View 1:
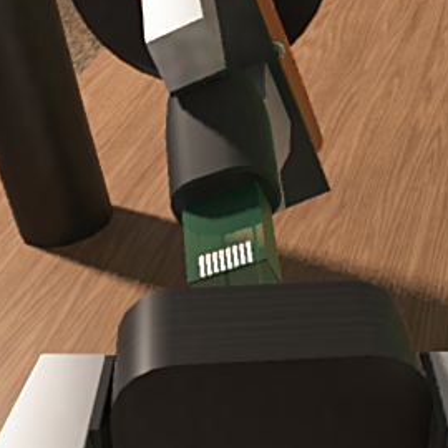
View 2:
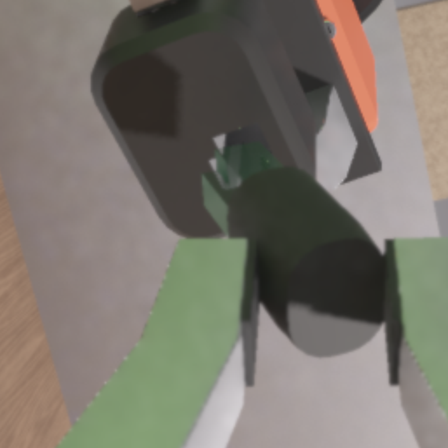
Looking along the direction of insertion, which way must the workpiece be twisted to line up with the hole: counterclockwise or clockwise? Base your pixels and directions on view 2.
counterclockwise
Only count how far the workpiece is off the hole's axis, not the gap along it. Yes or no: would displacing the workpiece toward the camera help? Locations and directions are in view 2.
No
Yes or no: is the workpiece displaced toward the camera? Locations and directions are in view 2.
Yes
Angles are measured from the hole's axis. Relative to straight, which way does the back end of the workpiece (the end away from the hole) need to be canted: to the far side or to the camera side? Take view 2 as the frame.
Far side
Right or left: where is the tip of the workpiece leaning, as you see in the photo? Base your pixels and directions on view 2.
left
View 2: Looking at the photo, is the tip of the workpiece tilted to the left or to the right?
To the left.
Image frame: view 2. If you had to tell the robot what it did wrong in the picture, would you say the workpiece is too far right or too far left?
I'd say it's too far left.
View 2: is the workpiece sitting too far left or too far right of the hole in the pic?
too far left
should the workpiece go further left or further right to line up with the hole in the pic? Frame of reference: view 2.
further right
